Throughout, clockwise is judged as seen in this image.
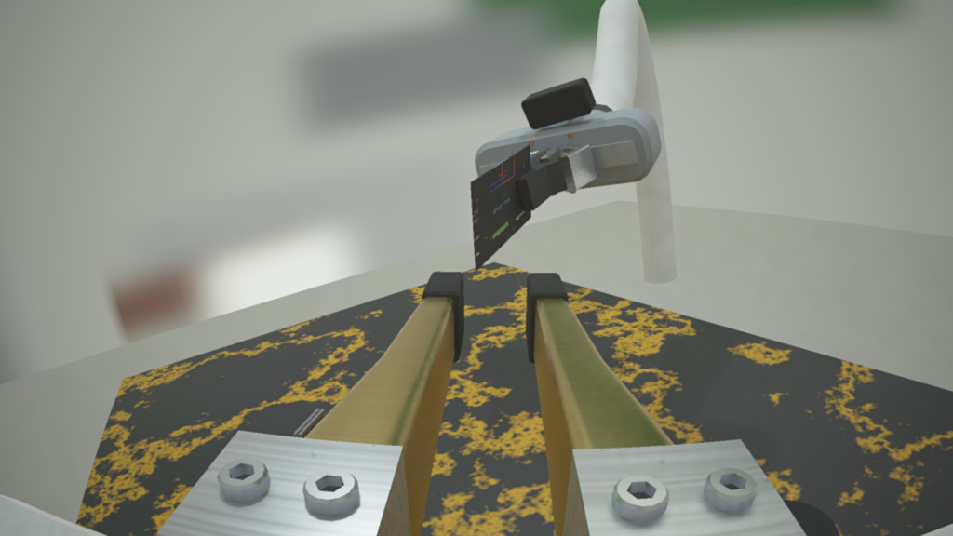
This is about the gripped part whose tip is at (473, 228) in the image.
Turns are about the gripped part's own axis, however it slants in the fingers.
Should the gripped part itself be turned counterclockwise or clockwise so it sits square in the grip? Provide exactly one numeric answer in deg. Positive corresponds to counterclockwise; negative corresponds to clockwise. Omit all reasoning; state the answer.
15
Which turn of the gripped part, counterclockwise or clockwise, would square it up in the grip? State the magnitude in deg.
15° counterclockwise
